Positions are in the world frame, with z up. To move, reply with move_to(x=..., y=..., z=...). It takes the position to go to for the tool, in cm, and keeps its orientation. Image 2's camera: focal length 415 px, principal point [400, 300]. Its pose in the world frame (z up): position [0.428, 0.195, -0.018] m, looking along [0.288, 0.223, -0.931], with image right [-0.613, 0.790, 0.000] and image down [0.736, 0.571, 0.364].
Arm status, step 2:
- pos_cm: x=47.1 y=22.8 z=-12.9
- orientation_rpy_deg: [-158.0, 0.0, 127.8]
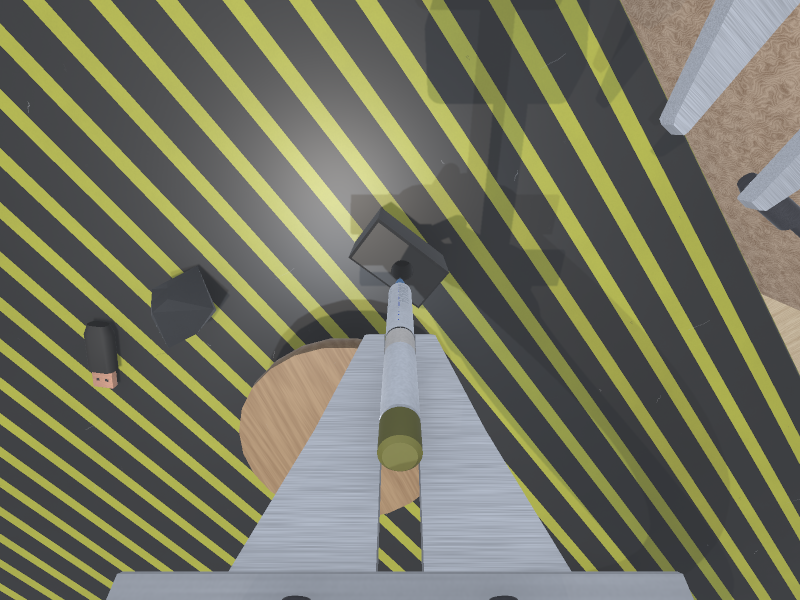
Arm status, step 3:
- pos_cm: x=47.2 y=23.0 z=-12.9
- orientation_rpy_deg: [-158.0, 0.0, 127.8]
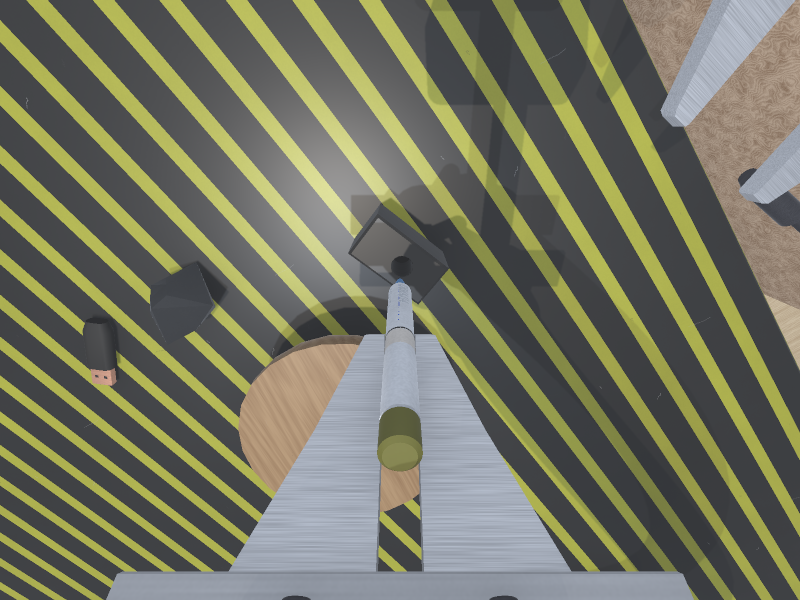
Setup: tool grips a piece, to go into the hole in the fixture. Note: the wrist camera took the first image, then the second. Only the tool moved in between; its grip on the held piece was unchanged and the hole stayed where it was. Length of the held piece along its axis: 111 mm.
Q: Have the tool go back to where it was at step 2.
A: move_to(x=47.1, y=22.8, z=-12.9)

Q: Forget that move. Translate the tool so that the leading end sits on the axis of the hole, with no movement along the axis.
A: move_to(x=47.2, y=23.1, z=-12.9)

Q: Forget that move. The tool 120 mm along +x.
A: move_to(x=59.2, y=23.0, z=-12.9)
